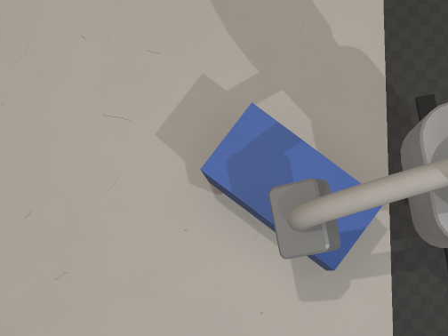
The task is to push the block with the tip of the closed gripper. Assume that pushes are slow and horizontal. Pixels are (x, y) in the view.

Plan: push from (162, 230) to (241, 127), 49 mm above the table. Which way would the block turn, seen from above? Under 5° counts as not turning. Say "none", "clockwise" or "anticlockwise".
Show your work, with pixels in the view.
In the view, it goes mostly up.
The center of mass is at (291, 191).
The push's line passes left of the center of mass.
Pushing up, left of the center of mass, turns it clockwise.
Answer: clockwise
